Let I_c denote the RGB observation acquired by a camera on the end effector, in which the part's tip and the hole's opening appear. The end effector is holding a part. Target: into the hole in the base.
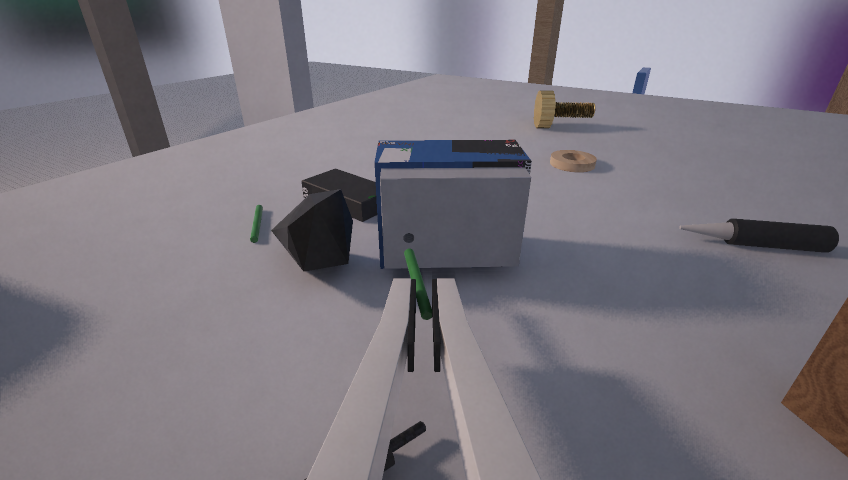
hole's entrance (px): (408, 238)
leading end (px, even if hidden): (408, 252)
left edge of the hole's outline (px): (403, 238)
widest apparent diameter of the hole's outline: 11 px
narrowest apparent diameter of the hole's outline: 10 px
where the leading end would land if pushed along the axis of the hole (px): (408, 238)

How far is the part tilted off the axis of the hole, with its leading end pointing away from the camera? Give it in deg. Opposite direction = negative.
0.7

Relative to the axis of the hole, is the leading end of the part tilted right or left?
left

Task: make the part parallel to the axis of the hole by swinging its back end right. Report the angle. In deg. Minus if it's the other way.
-8.1
